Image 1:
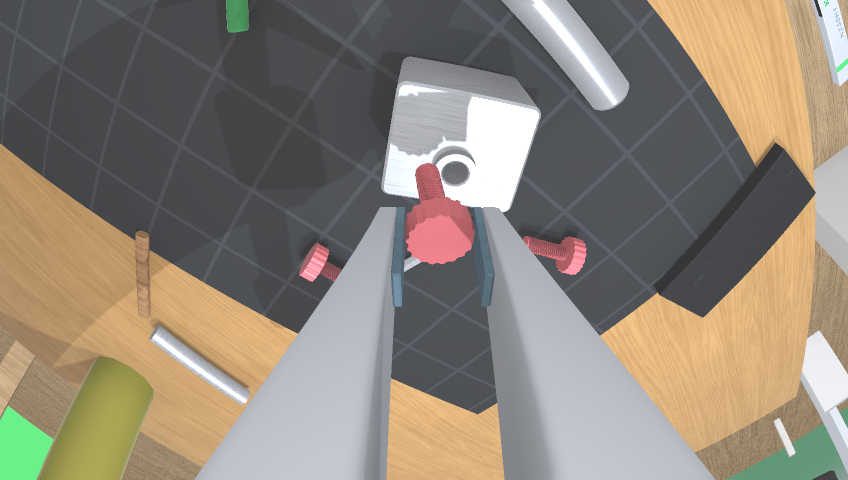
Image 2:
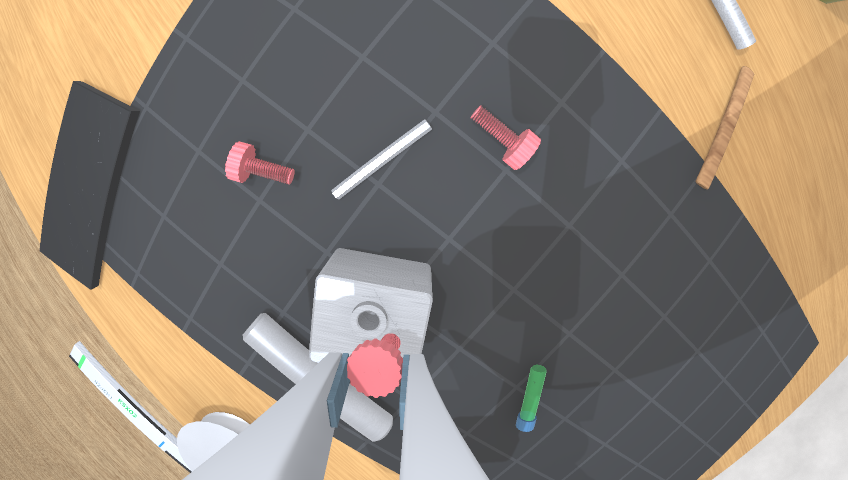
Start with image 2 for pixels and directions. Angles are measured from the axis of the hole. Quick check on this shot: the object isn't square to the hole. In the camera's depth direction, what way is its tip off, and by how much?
Away from the camera, 7.6°
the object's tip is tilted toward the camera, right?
no
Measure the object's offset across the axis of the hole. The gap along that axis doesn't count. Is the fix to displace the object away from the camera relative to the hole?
No
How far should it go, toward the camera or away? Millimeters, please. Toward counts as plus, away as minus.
+2.6 mm
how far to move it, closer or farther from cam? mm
closer, 2.6 mm
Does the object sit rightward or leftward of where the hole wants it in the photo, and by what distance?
Rightward, 10.8 mm
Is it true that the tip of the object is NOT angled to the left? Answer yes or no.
yes
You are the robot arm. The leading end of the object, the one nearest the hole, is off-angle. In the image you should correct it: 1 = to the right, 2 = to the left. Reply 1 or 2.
2
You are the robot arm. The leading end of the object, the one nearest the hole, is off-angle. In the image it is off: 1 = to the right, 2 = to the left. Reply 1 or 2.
1
